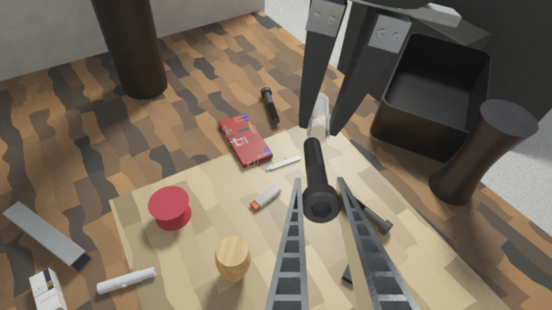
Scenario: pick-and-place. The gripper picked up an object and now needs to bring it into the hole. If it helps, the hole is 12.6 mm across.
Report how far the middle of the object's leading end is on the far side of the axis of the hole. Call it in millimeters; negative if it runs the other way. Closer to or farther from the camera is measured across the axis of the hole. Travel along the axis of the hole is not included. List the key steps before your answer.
Tip at (311, 144), hole at (318, 134)
Gap along the axis ≈ 1.1 mm
Pushed straight in, it lands at (311, 143)
Its miss has a component of 9.7 px away from the camera
Scale that way ≈ 1.28 px/mm
Offset = 9.7 / 1.28 = 7.6 mm
=> 7.6
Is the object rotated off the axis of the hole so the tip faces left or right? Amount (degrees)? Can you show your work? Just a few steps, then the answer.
Tip at (311, 144)
50 mm back along its center line: (317, 181)
If it were straight, that would be at (308, 187)
The difference has a component of 8.3 px right
At about 1.81 px/mm, that's 8.3 / 1.81 = 4.6 mm
Its rear end leans asin(4.6 / 50) = 5° that way, so its tip points left
=> left, 5°
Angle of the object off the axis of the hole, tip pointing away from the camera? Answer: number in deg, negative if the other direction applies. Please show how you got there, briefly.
If it were straight, the object would be seen about 29° from end-on
It's seen about 24° from end-on
Its rear end leans 29 - 24 = 5° towards the camera, so its tip points away from the camera
=> 5
